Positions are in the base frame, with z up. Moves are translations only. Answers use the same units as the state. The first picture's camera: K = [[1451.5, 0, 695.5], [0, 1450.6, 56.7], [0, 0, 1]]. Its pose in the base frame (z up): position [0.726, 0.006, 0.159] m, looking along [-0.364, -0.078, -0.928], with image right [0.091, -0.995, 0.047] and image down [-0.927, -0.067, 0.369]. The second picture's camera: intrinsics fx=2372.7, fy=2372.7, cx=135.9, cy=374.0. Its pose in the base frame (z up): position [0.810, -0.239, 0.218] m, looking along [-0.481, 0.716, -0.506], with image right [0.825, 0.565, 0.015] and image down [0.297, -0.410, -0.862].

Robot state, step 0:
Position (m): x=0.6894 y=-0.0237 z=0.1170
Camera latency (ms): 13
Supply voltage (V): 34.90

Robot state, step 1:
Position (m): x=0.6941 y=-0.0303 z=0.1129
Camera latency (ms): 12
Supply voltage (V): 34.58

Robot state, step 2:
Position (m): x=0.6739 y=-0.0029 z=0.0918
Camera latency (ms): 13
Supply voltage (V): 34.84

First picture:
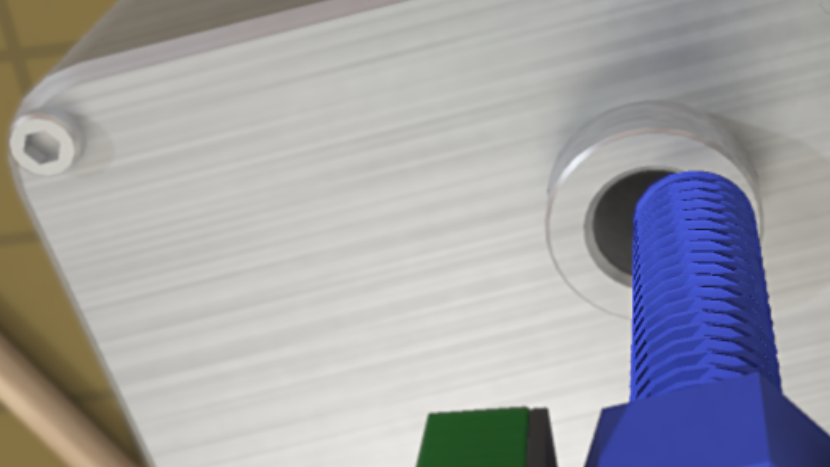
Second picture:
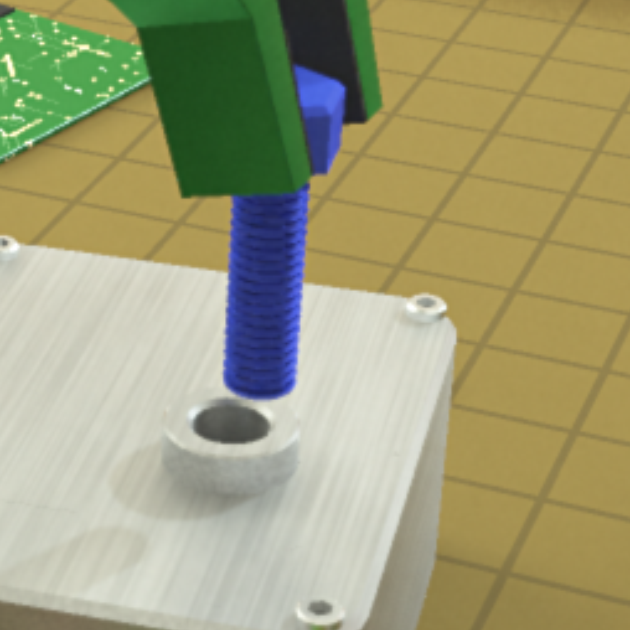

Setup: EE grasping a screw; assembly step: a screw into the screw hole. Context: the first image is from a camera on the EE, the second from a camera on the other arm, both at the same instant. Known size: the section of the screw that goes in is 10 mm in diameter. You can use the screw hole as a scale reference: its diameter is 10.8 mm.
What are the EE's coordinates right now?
x=0.6739 y=-0.0029 z=0.0918

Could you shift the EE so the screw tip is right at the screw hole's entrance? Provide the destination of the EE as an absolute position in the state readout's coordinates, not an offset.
x=0.6683 y=-0.0004 z=0.0827
